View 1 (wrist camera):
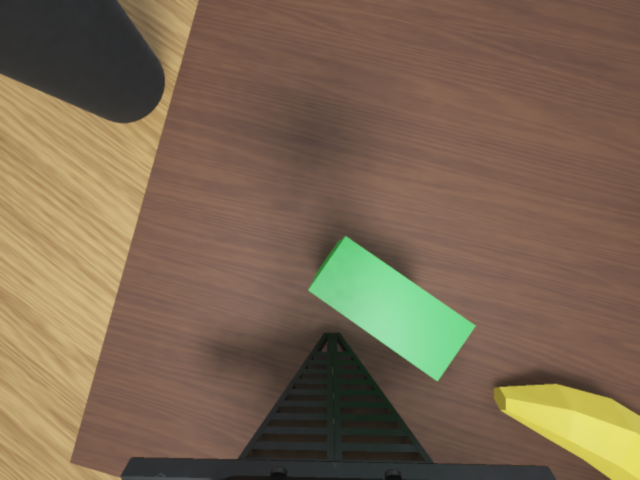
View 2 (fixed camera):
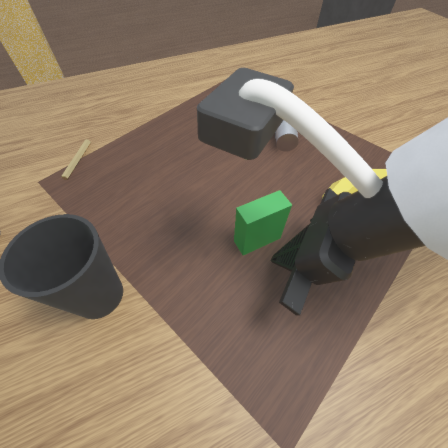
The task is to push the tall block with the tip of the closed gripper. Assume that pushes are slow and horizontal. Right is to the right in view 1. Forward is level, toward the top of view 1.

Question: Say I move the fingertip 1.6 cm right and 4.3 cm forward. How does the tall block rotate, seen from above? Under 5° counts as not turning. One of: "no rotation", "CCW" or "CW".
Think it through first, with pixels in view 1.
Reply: The push goes from [332, 335] to [361, 255].
In view 1, it goes mostly up.
The center of mass is at [374, 292]. Projected to the push's height, it's at [366, 285].
The push's line passes left of the center of mass.
Pushing up, left of the center of mass, turns it clockwise.
Answer: CW

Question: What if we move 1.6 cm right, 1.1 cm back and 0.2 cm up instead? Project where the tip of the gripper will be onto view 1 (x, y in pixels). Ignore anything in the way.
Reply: [362, 359]
